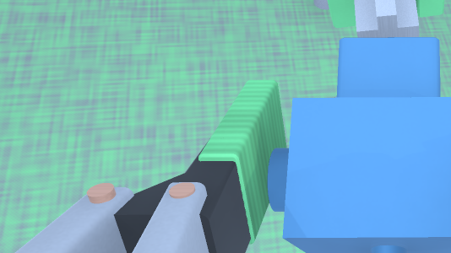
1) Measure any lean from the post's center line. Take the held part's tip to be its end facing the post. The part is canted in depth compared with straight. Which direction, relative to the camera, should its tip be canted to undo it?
Away from the camera

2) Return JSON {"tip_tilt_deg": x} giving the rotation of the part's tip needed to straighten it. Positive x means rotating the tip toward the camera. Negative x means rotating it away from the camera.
{"tip_tilt_deg": -5}

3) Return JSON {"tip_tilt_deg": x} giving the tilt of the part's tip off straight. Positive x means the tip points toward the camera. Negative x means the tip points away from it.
{"tip_tilt_deg": 5}

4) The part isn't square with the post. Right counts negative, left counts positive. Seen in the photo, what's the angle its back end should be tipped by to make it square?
-6°

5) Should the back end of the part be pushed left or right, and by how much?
Right, 6°

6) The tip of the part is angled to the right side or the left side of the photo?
It is angled to the right side.
